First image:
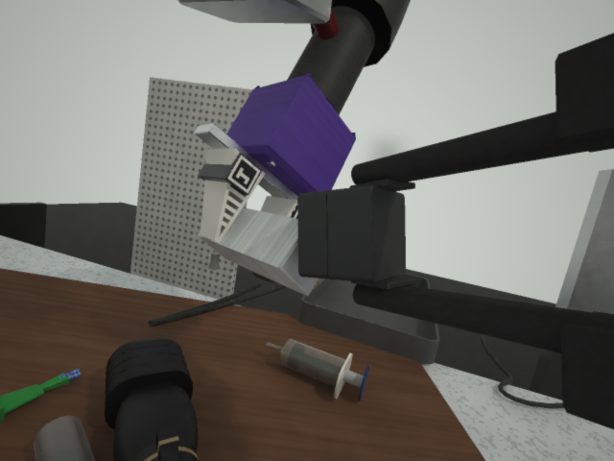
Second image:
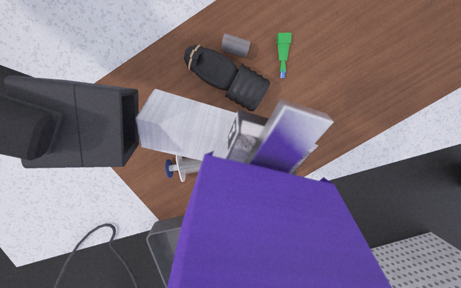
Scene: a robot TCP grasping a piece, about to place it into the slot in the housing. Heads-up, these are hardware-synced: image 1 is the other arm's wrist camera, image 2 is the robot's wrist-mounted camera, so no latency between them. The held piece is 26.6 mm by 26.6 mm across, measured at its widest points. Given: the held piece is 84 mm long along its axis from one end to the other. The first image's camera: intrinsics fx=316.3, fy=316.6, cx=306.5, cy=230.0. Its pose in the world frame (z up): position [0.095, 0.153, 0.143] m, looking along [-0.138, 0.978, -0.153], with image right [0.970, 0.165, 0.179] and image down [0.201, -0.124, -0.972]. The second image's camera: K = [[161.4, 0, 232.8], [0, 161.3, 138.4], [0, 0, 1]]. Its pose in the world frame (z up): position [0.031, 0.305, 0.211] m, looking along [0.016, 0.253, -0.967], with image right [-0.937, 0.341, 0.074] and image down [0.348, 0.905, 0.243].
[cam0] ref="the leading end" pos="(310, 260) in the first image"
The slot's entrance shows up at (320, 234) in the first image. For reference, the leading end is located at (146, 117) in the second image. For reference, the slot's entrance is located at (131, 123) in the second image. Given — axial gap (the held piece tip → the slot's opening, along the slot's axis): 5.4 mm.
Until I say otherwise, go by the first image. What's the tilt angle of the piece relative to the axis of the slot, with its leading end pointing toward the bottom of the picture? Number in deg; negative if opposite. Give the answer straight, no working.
11

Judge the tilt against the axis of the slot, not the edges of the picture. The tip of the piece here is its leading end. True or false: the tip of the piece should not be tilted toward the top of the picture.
False

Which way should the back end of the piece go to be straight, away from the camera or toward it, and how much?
Toward the camera, 9 degrees.

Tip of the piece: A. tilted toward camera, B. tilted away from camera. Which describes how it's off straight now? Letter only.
A

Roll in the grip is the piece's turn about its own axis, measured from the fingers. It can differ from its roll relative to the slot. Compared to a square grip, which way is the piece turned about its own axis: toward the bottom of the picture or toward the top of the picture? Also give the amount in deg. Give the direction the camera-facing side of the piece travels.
11° up

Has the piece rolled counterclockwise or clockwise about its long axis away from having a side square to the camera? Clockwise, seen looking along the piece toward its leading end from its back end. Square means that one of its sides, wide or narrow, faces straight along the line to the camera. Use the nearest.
counterclockwise

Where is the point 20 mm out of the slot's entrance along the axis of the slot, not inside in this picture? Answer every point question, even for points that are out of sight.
(288, 235)

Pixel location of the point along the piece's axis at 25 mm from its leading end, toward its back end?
(277, 249)

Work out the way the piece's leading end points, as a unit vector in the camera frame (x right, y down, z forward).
[0.69, 0.17, -0.71]

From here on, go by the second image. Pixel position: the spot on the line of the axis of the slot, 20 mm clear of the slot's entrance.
(171, 126)

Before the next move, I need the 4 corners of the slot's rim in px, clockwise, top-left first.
(122, 97), (137, 94), (138, 141), (125, 159)

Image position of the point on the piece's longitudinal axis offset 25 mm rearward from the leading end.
(187, 128)

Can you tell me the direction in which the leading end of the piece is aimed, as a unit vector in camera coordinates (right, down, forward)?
[-0.95, -0.25, -0.21]

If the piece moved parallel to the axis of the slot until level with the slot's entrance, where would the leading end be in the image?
(136, 117)

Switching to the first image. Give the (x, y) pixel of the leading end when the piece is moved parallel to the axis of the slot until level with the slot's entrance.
(319, 260)

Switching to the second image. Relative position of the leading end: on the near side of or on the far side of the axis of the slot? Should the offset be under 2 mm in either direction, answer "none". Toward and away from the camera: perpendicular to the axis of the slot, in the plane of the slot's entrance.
far side

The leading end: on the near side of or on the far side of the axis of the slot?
far side

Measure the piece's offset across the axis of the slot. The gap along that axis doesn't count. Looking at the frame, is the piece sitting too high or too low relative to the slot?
Too high

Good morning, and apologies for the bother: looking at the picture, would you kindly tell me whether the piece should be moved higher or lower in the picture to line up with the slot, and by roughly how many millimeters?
Lower, by 3.9 mm
